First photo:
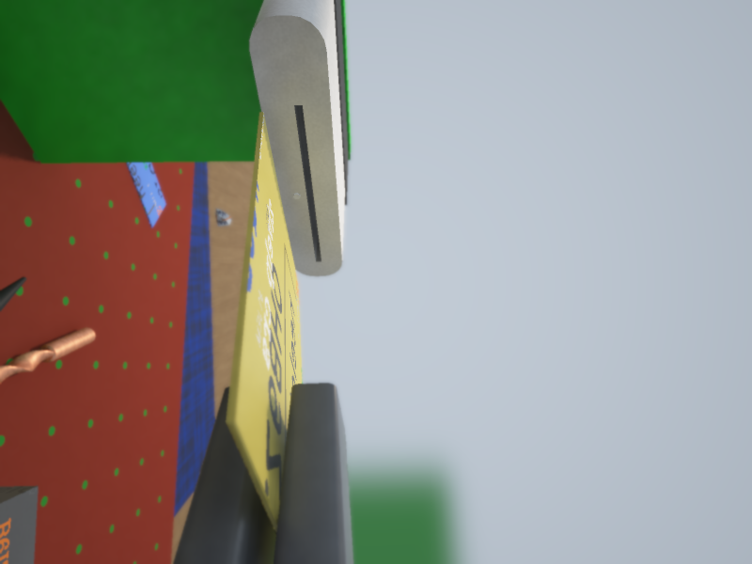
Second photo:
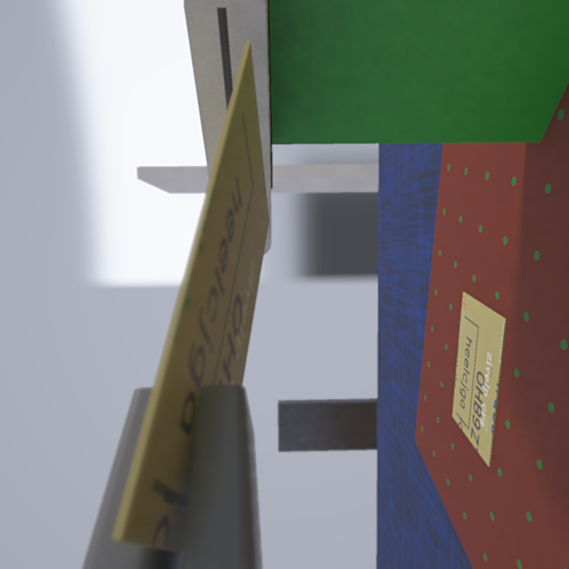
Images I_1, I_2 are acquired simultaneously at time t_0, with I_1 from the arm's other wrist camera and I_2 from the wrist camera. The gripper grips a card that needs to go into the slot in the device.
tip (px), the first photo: (281, 209)
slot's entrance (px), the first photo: (310, 195)
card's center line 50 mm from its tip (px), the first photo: (281, 342)
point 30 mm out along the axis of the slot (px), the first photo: (301, 272)
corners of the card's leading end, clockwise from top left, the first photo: (260, 117), (264, 117), (297, 281), (294, 281)
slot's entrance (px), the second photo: (232, 128)
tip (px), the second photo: (260, 148)
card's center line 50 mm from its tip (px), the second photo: (223, 332)
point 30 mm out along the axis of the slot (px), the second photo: (224, 203)
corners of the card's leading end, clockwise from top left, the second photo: (247, 47), (251, 47), (269, 216), (266, 216)
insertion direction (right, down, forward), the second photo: [-0.02, -0.75, 0.66]
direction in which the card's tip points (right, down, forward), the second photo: [0.11, -0.85, 0.52]
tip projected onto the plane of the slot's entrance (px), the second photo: (260, 131)
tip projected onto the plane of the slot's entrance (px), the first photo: (284, 192)
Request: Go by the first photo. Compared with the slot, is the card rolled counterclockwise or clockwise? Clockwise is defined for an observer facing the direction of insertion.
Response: counterclockwise
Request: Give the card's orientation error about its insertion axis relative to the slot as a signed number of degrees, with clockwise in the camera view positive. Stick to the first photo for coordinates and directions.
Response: -2°
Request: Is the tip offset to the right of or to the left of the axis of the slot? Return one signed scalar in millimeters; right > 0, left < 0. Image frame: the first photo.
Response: -7.2
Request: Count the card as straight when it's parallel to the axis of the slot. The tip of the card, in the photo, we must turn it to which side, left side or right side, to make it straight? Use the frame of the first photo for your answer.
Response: right
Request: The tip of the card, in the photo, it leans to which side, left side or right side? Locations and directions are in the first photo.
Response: left
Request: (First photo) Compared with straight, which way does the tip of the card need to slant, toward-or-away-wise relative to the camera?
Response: Toward the camera
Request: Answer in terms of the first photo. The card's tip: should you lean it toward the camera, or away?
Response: toward
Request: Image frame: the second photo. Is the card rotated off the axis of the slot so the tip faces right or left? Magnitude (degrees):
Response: right, 6°
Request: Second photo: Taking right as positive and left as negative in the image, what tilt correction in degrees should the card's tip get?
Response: -6°
